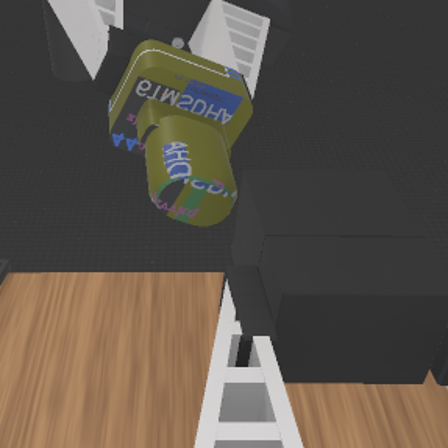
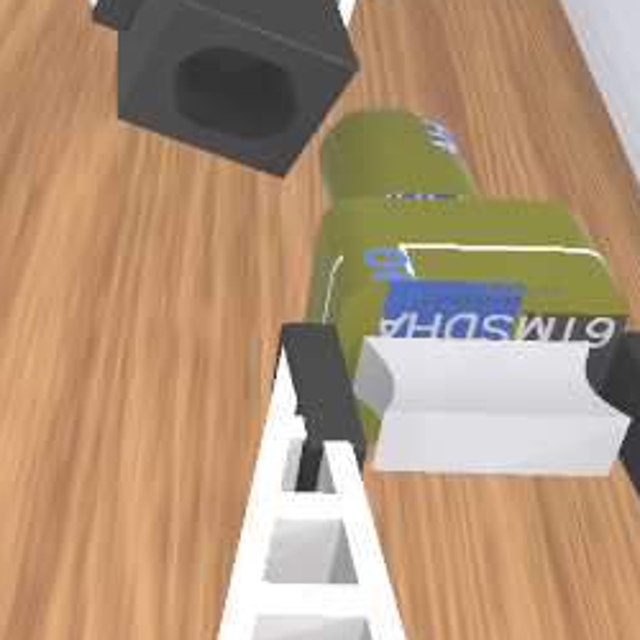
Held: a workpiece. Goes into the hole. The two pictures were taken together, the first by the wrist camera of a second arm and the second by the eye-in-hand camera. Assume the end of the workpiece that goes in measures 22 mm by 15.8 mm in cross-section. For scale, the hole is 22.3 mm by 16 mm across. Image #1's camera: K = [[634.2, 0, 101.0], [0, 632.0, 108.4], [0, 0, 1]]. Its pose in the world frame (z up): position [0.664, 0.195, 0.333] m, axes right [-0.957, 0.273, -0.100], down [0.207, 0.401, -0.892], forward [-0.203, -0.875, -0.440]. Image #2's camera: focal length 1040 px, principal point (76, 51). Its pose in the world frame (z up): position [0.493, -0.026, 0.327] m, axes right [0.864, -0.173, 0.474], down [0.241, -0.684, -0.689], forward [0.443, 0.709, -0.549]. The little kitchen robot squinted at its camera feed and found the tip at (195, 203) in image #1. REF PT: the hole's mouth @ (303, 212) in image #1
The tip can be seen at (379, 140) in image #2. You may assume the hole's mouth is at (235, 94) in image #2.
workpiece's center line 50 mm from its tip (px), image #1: (174, 93)
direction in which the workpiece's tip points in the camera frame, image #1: [0.00, 0.54, -0.84]
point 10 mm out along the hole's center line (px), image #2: (241, 131)
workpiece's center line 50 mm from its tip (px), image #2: (470, 371)
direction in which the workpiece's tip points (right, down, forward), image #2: [0.02, -0.51, 0.86]
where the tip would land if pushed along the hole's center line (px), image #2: (379, 138)
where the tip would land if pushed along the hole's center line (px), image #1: (195, 205)

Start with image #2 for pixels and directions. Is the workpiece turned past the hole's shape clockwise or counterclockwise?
counterclockwise

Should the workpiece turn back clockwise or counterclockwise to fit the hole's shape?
clockwise

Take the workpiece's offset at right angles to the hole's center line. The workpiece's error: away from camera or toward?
Away from the camera.

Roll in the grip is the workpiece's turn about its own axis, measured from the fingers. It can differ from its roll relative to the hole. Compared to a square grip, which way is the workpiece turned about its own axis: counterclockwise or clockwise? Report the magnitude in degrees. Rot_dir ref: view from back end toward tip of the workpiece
0°

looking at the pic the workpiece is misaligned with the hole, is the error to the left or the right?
to the right

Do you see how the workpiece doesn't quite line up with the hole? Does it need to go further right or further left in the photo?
It needs to go further left.

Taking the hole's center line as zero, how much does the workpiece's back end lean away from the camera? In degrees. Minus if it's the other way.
-1

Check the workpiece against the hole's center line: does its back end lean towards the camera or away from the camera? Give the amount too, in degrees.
towards, 1°

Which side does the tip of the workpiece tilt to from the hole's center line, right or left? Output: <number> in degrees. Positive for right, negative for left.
-1

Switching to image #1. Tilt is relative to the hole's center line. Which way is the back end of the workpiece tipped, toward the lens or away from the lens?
Toward the lens

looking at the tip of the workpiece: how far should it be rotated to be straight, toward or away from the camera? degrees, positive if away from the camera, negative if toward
-2°
